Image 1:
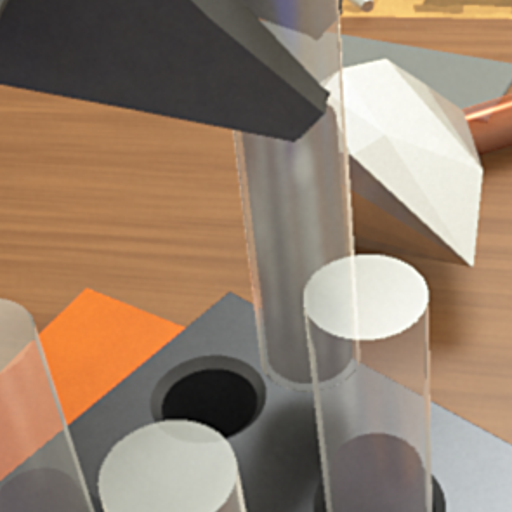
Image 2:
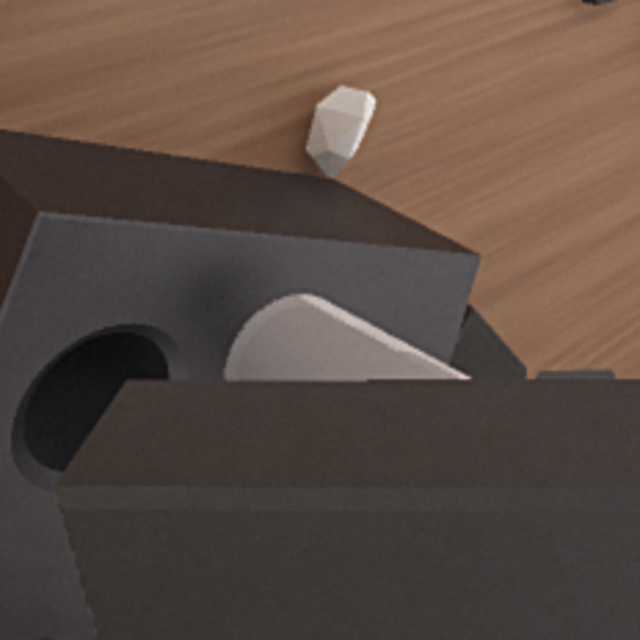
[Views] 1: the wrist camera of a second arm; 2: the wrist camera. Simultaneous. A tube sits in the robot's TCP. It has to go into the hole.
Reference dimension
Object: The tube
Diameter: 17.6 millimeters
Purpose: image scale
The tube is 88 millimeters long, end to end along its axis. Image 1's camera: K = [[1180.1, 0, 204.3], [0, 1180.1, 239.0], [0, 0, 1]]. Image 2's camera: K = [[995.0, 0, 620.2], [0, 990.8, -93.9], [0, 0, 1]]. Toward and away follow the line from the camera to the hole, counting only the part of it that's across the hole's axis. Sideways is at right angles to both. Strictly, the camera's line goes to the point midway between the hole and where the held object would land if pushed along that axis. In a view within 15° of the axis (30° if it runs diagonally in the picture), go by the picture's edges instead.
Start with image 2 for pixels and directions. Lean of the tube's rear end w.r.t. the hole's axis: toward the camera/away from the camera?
Toward
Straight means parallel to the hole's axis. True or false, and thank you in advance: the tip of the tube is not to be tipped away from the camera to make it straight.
True
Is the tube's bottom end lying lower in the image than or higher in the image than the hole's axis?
Higher
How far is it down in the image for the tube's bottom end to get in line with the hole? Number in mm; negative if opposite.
19
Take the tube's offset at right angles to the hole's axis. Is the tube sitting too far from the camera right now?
Yes
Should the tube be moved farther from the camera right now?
No
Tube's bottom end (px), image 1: (310, 362)
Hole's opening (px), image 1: (208, 397)
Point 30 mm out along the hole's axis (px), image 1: (184, 280)
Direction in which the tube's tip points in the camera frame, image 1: [0.12, 0.83, 0.55]
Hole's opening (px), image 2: (104, 407)
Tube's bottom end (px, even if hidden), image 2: (284, 357)
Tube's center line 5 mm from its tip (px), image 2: (300, 368)
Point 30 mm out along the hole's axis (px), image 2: (198, 520)
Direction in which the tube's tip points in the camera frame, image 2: [-0.69, 0.03, 0.72]
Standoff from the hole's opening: 11 mm
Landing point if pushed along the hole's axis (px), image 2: (247, 328)
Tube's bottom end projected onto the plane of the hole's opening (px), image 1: (315, 404)
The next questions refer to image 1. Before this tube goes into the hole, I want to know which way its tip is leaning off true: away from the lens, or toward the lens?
Toward the lens
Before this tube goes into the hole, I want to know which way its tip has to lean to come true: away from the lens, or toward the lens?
Away from the lens
